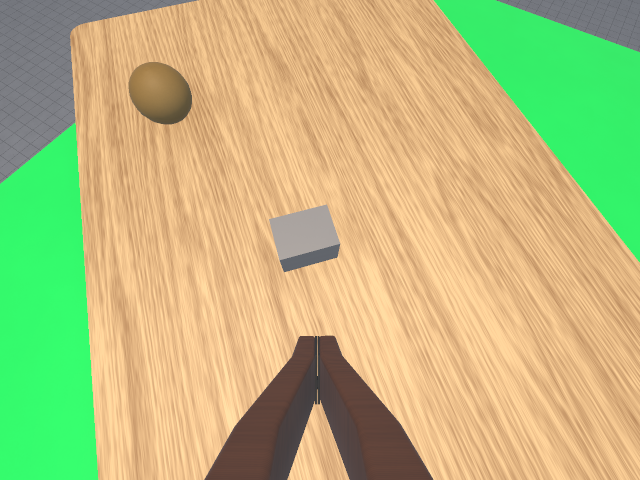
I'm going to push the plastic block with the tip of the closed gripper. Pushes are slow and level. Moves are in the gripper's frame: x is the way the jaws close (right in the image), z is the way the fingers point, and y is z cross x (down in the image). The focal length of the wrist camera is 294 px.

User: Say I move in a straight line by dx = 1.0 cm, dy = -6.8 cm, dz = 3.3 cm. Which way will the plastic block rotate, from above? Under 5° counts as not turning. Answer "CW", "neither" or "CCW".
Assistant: CCW

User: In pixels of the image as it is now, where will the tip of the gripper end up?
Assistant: (331, 226)

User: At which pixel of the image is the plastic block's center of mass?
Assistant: (304, 239)
